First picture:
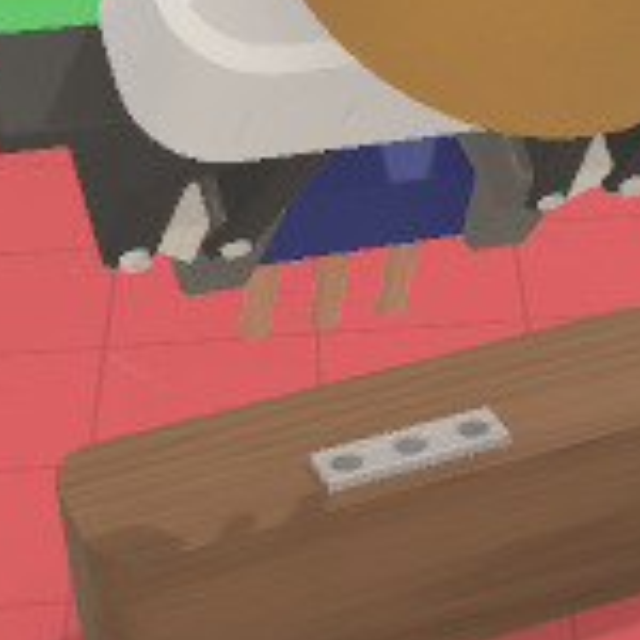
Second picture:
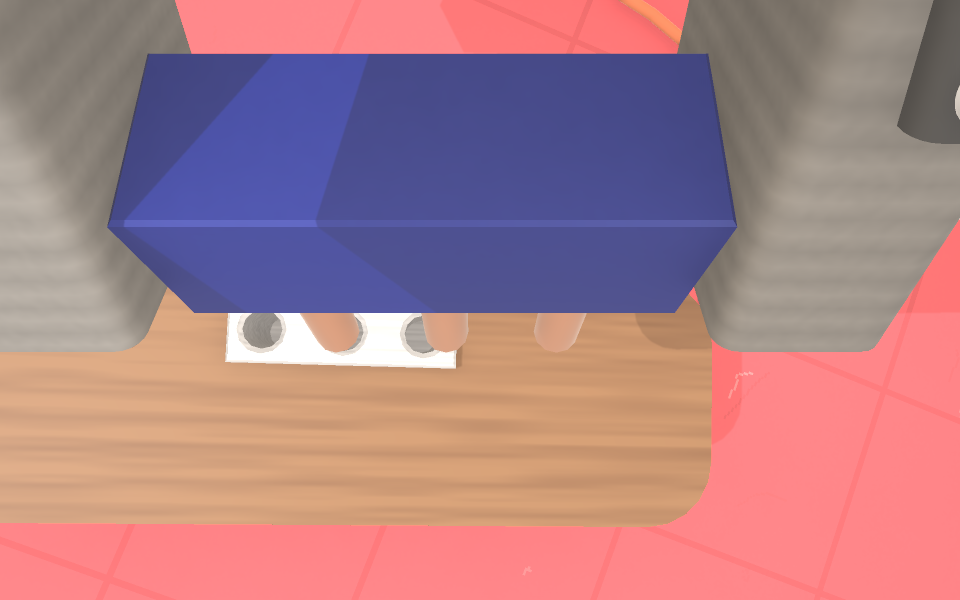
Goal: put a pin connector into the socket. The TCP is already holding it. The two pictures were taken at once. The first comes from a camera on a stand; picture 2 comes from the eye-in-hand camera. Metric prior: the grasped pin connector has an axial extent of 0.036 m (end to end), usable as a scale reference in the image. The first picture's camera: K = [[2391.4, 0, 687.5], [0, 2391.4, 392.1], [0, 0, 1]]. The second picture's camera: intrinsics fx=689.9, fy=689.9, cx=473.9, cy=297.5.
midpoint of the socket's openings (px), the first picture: (410, 442)
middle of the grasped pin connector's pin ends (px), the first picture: (322, 319)
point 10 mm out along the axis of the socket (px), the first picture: (406, 394)
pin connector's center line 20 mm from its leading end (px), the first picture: (339, 233)
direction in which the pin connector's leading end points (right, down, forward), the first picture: [-0.24, 0.67, 0.70]
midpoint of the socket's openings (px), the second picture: (343, 331)
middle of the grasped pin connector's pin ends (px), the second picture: (446, 331)
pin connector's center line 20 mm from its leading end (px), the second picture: (437, 249)
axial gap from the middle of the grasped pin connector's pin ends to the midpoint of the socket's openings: 28.8 mm
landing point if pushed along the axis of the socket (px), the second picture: (435, 336)
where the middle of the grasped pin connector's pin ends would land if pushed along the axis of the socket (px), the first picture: (335, 461)
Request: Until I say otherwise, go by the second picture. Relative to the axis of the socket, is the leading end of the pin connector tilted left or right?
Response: right
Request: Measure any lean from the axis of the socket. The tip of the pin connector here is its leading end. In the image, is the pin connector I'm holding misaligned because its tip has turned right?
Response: Yes
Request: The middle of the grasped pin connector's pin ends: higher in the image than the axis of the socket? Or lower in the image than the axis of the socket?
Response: lower
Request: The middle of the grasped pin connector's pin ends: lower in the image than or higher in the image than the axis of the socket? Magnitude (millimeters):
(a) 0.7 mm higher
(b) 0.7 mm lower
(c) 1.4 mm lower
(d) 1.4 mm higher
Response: b
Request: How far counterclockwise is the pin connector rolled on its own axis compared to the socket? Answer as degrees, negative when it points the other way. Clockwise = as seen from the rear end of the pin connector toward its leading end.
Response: 1
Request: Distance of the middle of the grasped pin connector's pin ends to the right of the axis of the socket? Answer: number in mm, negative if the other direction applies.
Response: 13.7
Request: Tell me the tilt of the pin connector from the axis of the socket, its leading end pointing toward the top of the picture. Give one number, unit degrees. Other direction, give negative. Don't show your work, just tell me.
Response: -19
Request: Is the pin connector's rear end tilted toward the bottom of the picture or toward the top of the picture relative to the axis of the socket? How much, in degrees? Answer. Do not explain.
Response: 19 deg up
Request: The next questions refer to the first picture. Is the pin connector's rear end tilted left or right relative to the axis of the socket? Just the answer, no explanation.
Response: right
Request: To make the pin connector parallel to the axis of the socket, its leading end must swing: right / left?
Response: right
